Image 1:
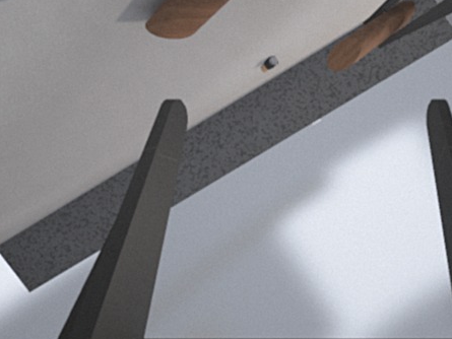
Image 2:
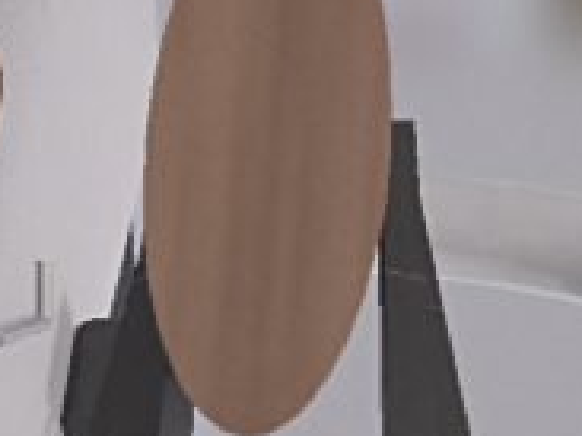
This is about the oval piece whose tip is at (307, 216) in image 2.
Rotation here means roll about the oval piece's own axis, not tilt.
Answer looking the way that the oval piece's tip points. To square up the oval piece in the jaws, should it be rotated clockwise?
No
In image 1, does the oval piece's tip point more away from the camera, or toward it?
Toward
